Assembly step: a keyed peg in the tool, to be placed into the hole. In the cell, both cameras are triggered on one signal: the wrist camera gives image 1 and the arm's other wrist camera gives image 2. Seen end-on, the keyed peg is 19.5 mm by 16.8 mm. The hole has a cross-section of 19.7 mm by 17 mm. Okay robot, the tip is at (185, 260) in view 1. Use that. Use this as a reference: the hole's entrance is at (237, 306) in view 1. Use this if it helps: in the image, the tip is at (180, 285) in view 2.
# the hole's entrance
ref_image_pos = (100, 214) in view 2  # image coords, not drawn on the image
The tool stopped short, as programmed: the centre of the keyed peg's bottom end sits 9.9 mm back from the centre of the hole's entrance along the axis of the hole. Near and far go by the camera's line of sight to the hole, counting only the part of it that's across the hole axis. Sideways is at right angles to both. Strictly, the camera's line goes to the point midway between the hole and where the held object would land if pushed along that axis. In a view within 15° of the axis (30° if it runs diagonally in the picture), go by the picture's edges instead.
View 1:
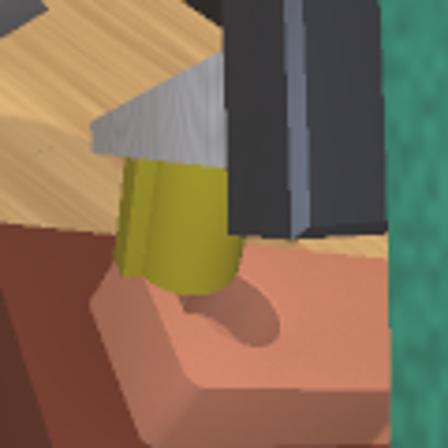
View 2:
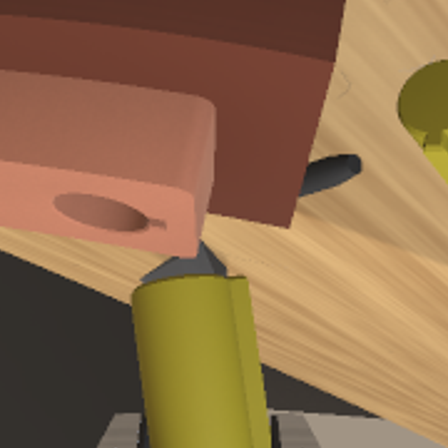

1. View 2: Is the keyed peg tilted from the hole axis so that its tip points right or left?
left
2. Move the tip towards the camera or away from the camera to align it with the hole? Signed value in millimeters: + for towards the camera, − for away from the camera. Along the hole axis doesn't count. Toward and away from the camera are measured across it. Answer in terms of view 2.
-3.0
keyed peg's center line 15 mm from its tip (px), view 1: (197, 186)
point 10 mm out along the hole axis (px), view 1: (266, 265)
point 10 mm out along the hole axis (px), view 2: (86, 269)
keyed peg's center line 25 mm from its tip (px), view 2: (200, 435)
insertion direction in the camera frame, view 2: [0.20, -0.97, 0.11]
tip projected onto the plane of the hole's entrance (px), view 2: (192, 230)
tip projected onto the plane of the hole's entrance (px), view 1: (157, 302)
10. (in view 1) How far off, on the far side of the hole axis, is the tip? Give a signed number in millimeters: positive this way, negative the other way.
-11.7
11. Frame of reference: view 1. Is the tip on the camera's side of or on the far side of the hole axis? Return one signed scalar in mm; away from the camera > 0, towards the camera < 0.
-11.7
